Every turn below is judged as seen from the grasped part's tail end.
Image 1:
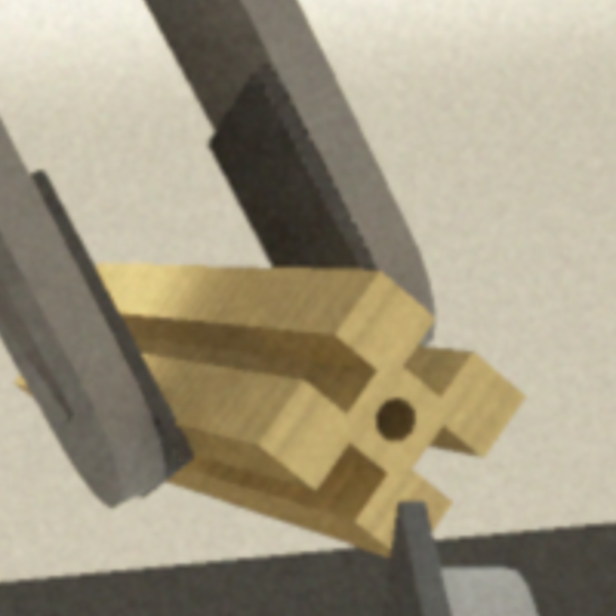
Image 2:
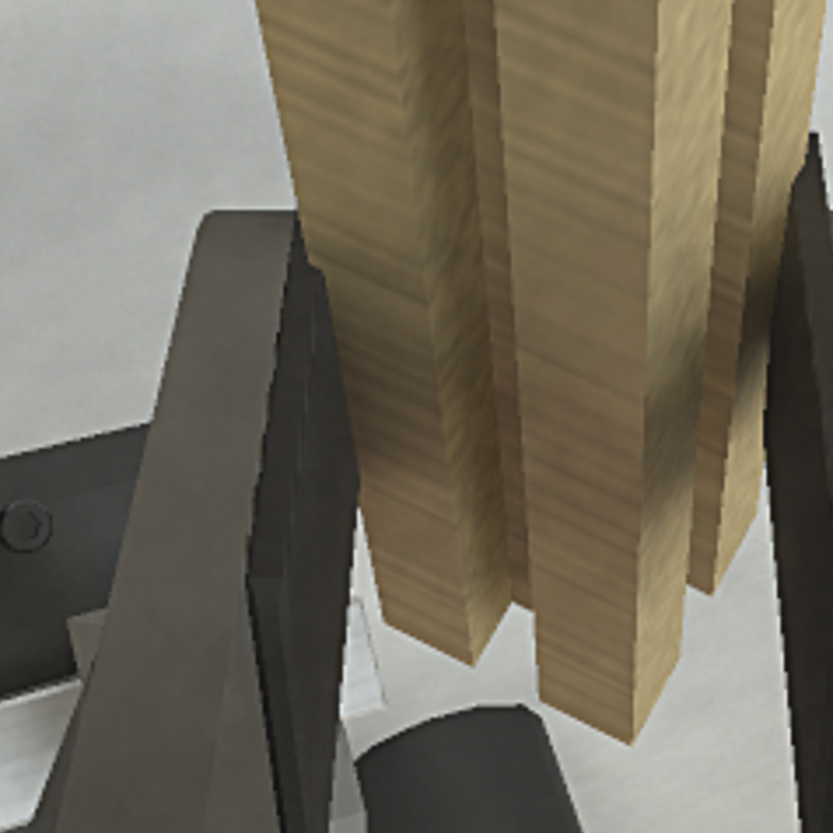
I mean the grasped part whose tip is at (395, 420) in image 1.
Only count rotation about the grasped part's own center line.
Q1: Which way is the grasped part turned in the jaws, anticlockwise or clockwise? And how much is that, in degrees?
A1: 28.3° clockwise
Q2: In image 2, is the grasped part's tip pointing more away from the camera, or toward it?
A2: Away
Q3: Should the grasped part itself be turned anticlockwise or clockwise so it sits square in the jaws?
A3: Anticlockwise
